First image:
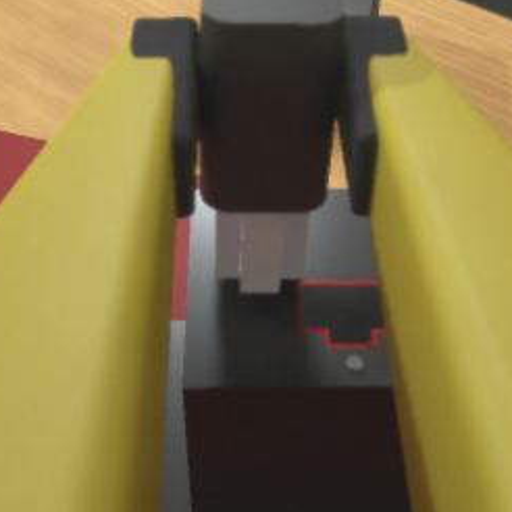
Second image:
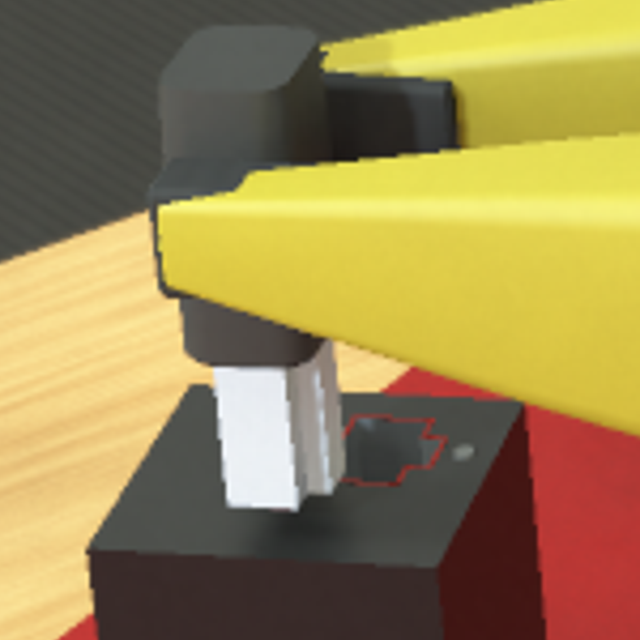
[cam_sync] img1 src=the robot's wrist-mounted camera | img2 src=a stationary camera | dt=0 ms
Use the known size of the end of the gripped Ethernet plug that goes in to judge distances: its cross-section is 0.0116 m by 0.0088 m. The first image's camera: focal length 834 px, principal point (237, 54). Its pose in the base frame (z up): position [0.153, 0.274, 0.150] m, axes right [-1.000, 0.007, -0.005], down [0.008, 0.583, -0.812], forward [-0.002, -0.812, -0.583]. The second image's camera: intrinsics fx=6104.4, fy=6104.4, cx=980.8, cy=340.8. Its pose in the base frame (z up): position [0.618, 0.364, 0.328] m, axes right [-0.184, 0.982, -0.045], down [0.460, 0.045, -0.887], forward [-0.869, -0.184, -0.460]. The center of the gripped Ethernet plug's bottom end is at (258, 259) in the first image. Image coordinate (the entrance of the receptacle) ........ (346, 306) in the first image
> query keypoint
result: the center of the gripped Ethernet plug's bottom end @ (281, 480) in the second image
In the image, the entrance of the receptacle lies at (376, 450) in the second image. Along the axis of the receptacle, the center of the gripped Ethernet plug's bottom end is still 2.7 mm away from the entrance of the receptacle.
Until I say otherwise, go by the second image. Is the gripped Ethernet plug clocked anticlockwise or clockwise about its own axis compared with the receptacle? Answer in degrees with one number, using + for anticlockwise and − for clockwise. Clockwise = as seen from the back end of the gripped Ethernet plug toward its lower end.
0
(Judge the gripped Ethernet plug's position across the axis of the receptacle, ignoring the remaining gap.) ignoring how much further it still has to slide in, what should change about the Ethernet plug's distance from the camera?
make it farther
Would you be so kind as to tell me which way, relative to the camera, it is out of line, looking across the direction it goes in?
Toward the camera
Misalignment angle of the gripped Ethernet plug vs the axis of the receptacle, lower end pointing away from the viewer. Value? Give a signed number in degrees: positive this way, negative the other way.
-1
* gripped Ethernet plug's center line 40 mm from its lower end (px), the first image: (271, 8)
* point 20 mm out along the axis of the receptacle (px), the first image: (358, 197)
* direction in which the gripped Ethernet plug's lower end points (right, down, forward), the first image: [-0.02, 0.81, 0.59]
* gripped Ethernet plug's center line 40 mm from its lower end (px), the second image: (241, 80)
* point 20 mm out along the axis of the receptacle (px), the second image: (356, 258)
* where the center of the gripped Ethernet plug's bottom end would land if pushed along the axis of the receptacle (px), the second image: (284, 506)
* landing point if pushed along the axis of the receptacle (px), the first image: (258, 273)
